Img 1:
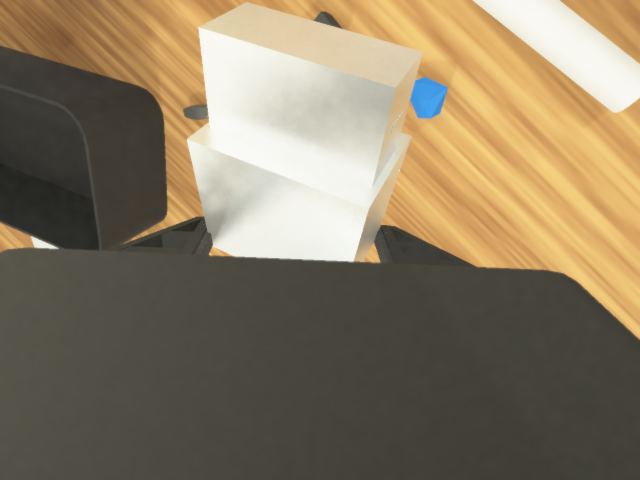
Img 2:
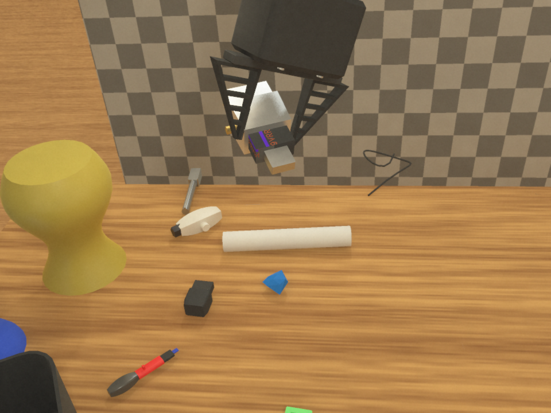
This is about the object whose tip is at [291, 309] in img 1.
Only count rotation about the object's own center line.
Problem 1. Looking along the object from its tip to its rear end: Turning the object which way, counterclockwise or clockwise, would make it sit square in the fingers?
Clockwise
